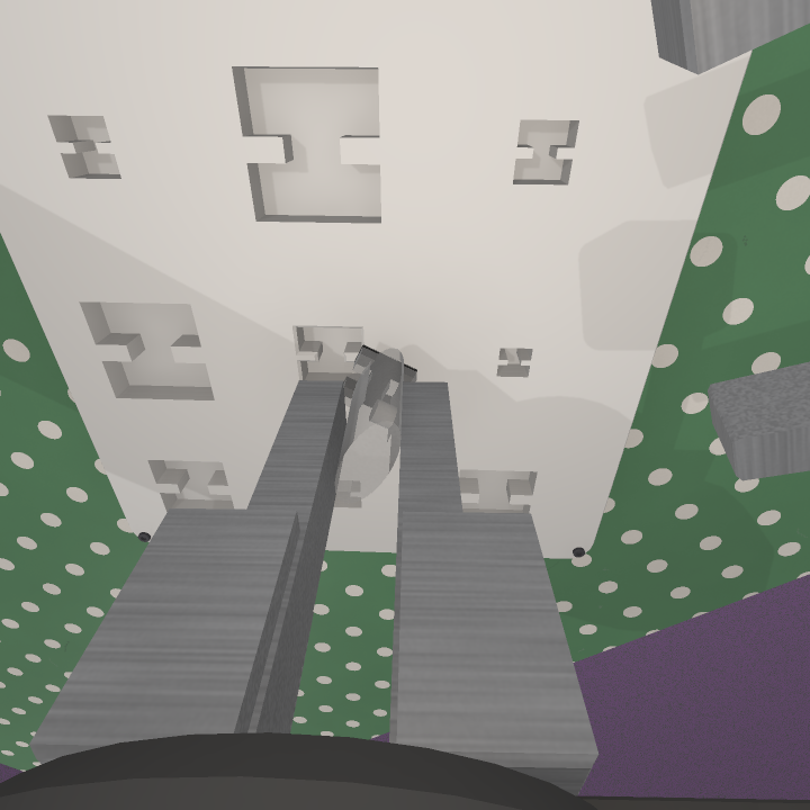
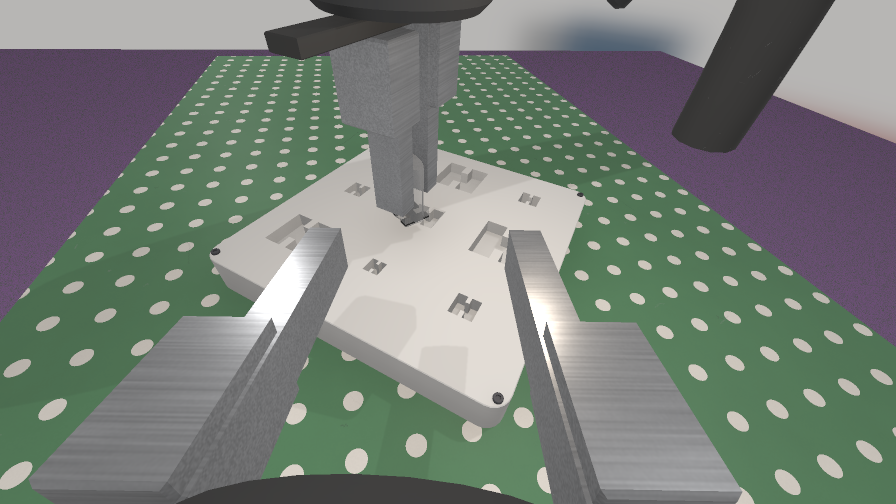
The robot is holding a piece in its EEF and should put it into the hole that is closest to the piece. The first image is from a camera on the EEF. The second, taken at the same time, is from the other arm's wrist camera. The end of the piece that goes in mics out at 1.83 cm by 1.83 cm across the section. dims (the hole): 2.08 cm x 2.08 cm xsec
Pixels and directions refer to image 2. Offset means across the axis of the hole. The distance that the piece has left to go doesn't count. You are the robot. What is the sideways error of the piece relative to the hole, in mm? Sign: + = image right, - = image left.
-10.3 mm
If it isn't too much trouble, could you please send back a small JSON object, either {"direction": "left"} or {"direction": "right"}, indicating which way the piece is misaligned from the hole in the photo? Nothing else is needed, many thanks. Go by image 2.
{"direction": "left"}
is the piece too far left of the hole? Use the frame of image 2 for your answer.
yes
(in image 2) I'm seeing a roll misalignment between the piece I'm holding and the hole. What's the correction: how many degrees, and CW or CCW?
27° CCW
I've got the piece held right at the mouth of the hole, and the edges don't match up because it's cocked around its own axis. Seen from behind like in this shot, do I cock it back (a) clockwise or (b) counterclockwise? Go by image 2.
b
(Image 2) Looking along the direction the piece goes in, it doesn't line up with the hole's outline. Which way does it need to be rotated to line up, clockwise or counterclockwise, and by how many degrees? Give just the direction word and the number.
counterclockwise 27
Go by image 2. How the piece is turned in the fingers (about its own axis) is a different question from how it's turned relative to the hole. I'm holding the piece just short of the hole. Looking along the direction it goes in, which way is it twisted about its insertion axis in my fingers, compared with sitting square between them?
Clockwise
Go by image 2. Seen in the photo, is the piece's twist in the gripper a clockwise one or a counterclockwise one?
It's a clockwise twist.
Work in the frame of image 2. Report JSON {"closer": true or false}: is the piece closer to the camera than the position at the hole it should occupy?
{"closer": true}
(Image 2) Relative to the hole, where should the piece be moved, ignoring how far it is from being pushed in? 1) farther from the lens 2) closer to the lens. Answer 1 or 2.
1
